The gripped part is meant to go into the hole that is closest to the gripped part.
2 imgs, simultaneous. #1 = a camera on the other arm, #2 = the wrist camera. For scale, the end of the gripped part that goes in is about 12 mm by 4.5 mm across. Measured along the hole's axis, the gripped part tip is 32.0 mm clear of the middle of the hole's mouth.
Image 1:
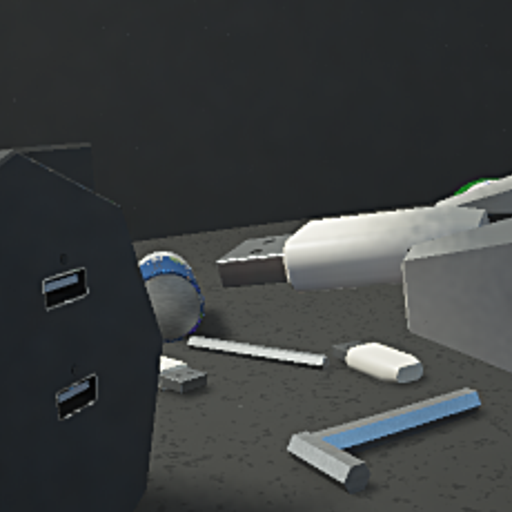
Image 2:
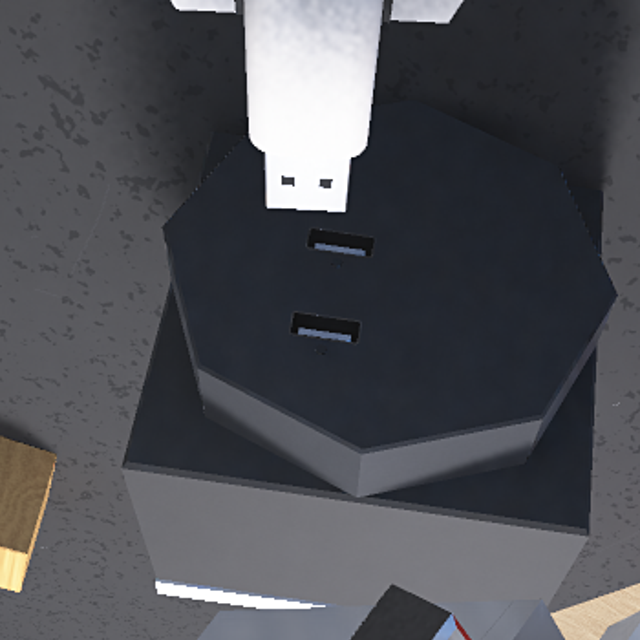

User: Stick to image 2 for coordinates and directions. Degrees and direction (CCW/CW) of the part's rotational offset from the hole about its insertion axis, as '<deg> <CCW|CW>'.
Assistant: 8 CCW
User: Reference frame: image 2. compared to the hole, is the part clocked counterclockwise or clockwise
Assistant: counterclockwise
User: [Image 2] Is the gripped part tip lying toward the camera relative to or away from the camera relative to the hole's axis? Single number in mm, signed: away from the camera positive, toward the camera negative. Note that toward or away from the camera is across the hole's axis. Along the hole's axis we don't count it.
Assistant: -3.7
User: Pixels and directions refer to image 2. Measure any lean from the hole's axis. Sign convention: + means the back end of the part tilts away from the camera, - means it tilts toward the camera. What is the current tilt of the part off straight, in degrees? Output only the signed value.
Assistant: -7
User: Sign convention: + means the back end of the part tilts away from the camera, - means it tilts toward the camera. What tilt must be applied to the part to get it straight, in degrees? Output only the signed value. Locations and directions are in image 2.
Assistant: +7
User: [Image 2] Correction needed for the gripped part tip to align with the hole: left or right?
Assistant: right
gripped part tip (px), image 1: (234,263)
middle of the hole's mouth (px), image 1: (65,287)
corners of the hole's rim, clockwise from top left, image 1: (43,281), (84,268), (86,293), (46,308)
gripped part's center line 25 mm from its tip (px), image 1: (382,247)
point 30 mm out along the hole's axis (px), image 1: (216,292)
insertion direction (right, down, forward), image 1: [-0.88, -0.04, 0.47]
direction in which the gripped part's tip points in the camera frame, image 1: [-0.85, 0.07, 0.53]
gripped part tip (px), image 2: (306,197)
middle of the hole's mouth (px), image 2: (325,327)
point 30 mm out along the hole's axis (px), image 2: (330,191)
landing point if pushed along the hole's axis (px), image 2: (304,343)
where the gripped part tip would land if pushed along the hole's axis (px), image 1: (73,262)
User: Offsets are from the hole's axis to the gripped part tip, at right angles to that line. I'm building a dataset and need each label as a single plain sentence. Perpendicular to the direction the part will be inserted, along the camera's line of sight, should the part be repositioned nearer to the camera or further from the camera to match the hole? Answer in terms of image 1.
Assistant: It should be repositioned nearer to the camera.
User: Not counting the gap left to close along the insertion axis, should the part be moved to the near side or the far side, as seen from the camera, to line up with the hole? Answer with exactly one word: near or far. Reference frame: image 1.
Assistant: near
